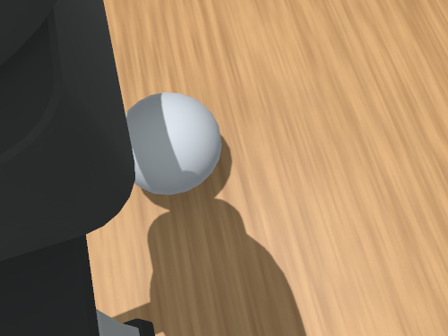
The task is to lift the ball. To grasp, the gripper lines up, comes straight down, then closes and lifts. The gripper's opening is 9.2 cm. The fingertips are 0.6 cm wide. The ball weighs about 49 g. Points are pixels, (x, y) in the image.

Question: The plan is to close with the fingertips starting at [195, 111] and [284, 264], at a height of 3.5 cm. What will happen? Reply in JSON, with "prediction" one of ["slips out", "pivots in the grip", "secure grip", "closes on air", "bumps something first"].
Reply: {"prediction": "bumps something first"}
